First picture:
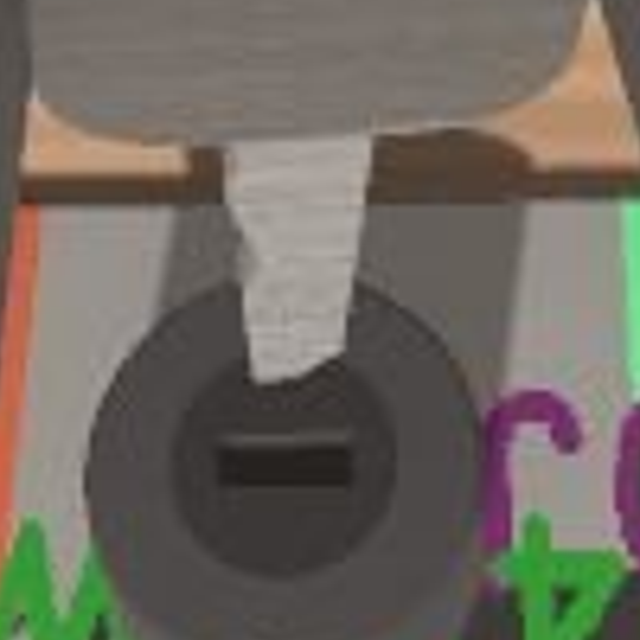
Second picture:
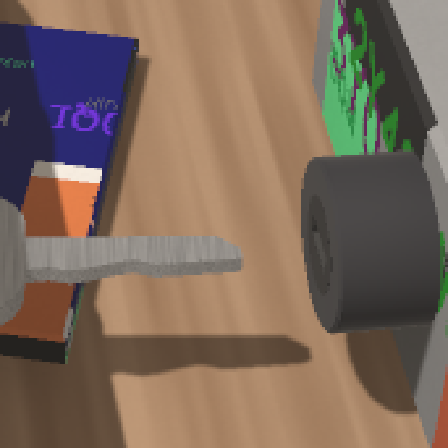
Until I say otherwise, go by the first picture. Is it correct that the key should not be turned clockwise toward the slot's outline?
No
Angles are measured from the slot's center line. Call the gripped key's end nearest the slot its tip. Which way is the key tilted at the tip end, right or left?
Left
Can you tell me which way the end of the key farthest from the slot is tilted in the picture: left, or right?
Right
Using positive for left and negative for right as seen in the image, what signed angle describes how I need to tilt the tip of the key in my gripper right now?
-6°
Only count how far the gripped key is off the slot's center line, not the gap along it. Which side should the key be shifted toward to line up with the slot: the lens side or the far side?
the lens side
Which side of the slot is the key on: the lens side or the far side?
the far side
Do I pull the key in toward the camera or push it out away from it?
Pull it in toward the camera, 1.5 mm.
